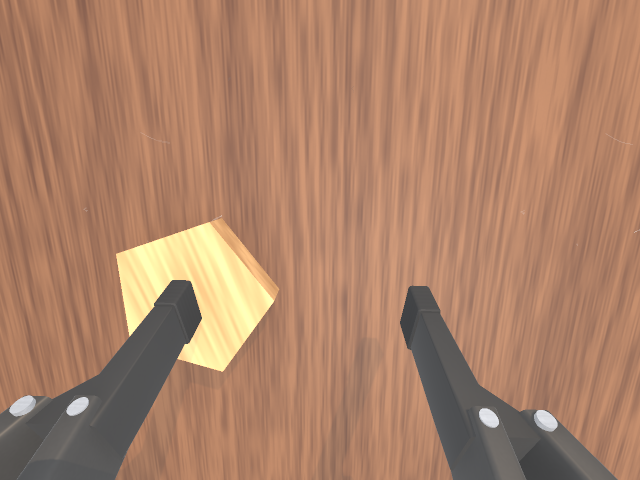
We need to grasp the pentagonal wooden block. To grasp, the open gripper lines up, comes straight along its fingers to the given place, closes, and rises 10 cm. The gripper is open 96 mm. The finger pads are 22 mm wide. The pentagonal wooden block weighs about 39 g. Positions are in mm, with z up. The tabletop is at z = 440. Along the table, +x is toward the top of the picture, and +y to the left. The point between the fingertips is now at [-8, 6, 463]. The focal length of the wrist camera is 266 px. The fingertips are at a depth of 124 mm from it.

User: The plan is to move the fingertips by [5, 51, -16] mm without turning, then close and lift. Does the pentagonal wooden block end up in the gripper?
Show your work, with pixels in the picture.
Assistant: Open fingertips: [115, 278] and [297, 282]
Their height above the table: 7 mm
Way in: clear.
The fingers overlap it by 13 mm from their tips.
Width at the pads: 75 mm
Once gripped, the pads press on it head-on.
Weight: about 39 g
Center of mass: [198, 295]
The pads can hold that.
Answer: Yes
